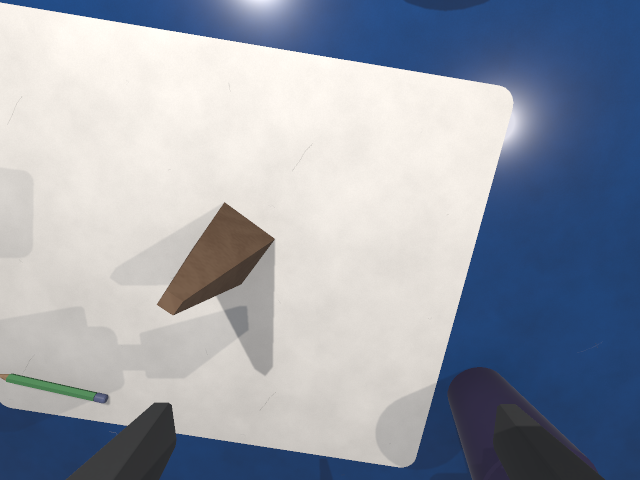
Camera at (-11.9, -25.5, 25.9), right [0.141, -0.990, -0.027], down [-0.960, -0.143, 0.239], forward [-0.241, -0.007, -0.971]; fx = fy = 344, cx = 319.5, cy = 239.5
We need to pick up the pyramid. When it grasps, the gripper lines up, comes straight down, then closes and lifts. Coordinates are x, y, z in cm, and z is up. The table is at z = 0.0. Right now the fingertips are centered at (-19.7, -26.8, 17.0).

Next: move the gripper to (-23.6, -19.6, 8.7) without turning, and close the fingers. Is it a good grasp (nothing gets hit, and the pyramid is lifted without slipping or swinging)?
No

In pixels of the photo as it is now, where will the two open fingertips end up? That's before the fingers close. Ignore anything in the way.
(111, 351) and (282, 351)

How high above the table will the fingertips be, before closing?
8.7 cm

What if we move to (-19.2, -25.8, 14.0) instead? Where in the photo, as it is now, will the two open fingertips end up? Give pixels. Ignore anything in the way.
(184, 348) and (437, 348)

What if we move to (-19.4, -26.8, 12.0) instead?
(223, 331) and (443, 331)

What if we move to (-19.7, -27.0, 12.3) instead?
(226, 342) and (449, 342)

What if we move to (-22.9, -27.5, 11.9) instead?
(233, 397) and (440, 398)
